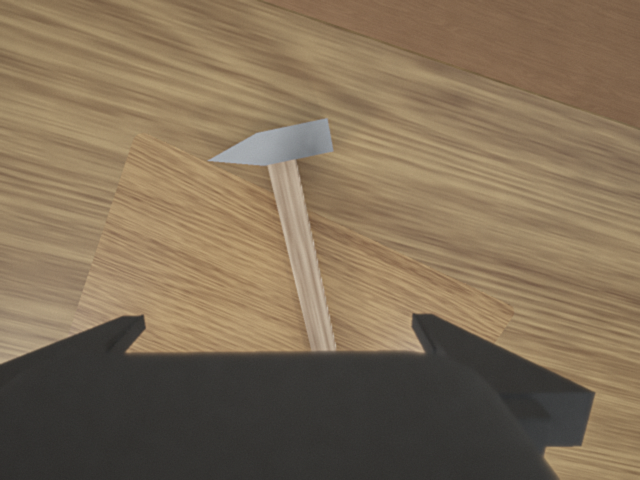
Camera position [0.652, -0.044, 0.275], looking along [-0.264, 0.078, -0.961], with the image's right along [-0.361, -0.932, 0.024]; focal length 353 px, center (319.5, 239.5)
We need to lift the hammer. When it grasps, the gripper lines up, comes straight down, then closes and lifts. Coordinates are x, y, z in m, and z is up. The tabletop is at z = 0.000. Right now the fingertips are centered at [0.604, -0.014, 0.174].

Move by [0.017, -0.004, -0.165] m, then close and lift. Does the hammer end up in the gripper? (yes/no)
yes

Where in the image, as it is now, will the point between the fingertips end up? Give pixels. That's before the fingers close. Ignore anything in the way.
[295, 191]
